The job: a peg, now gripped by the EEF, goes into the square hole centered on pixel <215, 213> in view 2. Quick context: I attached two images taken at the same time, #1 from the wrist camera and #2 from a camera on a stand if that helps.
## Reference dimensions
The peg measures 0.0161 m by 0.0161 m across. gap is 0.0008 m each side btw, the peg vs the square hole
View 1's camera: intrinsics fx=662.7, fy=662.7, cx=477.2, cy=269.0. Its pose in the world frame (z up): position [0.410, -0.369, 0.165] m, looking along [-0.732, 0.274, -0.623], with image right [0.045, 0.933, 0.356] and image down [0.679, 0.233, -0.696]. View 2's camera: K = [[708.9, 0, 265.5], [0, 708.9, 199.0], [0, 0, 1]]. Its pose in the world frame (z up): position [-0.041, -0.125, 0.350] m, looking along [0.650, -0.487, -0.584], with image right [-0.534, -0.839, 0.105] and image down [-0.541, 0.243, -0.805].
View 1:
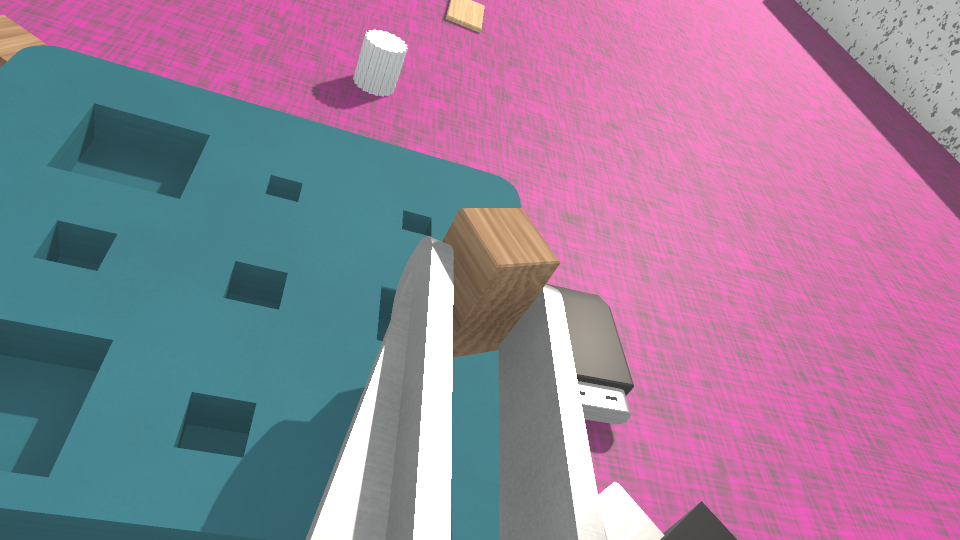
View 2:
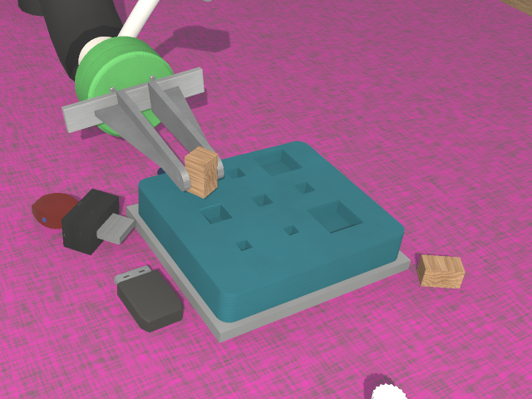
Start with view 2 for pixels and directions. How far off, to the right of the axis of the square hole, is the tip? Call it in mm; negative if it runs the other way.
-11.6
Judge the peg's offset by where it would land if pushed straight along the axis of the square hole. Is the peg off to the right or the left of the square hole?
It's off to the left.
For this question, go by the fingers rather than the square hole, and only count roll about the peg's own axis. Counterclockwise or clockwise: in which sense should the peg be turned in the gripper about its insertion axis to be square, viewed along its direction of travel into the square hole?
Clockwise
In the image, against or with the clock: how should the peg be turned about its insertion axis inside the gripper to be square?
with the clock
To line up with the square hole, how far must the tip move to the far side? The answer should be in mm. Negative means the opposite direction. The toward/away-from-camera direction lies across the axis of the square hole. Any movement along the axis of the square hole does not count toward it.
-8.3
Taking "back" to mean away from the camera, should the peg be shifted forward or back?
forward
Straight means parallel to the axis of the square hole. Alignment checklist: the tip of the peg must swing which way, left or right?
left
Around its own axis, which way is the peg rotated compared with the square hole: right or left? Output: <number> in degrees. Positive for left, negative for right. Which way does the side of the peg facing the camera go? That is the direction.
-26
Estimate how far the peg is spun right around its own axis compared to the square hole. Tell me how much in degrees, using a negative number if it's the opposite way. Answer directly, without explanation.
26
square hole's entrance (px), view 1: [413, 319]
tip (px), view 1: [454, 327]
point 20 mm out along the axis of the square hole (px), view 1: [439, 263]
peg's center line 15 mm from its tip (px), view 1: [482, 282]
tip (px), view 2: [201, 189]
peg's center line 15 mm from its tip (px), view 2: [201, 171]
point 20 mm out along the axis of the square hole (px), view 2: [217, 190]
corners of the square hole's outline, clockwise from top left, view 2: [198, 209], [220, 203], [233, 217], [211, 223]
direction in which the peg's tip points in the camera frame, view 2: [-0.06, 0.79, 0.61]
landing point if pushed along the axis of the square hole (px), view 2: [200, 205]
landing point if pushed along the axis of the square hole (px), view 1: [435, 365]
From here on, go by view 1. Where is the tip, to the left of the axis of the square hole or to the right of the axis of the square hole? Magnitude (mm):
right, 9.5 mm
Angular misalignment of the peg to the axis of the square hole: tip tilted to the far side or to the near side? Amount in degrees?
near side, 1 degree
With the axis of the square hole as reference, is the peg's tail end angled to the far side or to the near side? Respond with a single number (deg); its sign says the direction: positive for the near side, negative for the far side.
-1
